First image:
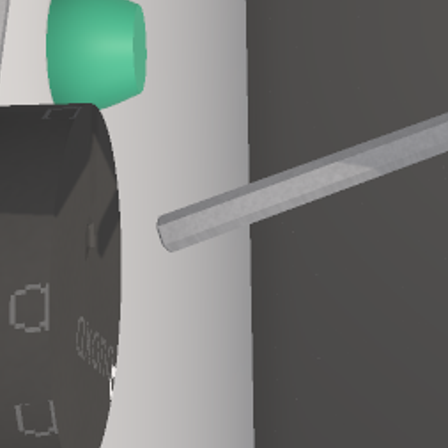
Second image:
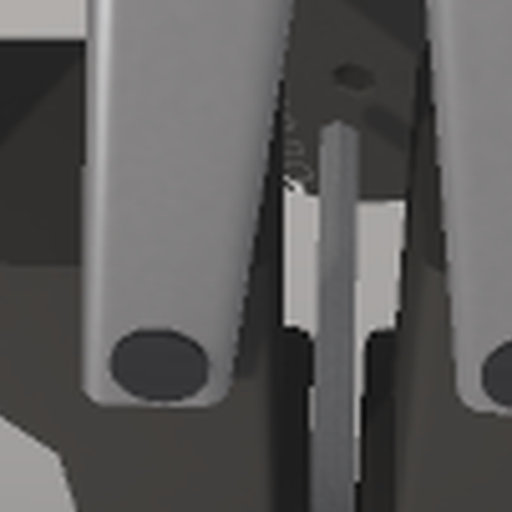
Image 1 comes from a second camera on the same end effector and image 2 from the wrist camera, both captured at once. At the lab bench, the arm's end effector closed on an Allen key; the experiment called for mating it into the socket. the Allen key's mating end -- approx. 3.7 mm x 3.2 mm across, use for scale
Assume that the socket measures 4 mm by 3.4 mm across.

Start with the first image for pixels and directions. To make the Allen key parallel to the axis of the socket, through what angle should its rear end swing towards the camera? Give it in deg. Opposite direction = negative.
-8
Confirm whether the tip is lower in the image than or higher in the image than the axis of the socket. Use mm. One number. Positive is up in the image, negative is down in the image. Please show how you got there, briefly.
Tip at (162, 235), socket at (89, 240)
Gap along the axis ≈ 6.2 mm
Pushed straight in, it lands at (89, 240)
Its miss has a component of 0.3 px up in the image
Scale that way ≈ 10.97 px/mm
Offset = 0.3 / 10.97 = 0.0 mm
Answer: 0.0
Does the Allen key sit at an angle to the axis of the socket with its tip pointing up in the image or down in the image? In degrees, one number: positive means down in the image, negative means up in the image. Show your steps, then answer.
Tip at (162, 235)
20 mm back along its center line: (368, 160)
If it were straight, that would be at (379, 220)
The difference has a component of 59.6 px up in the image
At about 10.09 px/mm, that's 59.6 / 10.09 = 5.9 mm
Its rear end leans asin(5.9 / 20) = 17° that way, so its tip points down in the image
Answer: 17
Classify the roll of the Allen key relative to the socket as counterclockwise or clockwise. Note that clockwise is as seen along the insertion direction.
clockwise
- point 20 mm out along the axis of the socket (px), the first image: (315, 225)
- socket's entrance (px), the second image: (353, 80)
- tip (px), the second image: (338, 136)
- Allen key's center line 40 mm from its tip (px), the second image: (332, 489)
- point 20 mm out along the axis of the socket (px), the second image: (303, 267)
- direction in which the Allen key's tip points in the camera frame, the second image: [0.03, -0.83, 0.56]
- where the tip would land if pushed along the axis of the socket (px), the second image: (354, 80)
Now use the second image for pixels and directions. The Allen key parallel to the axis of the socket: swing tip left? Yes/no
no
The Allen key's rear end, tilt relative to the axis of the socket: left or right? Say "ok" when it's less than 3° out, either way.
right
